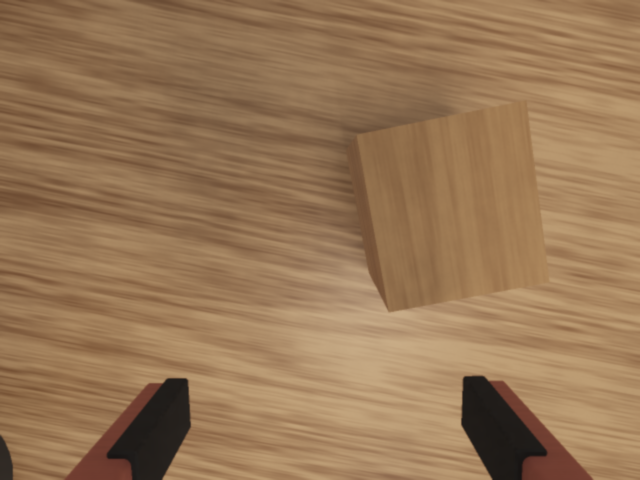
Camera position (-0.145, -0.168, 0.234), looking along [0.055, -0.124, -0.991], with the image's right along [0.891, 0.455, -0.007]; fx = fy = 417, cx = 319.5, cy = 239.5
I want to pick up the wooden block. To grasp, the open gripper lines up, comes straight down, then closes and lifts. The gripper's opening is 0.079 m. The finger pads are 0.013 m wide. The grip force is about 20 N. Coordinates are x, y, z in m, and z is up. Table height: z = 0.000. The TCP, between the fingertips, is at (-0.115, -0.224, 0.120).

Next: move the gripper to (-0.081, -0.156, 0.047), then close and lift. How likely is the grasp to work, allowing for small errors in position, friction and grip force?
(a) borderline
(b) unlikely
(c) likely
b
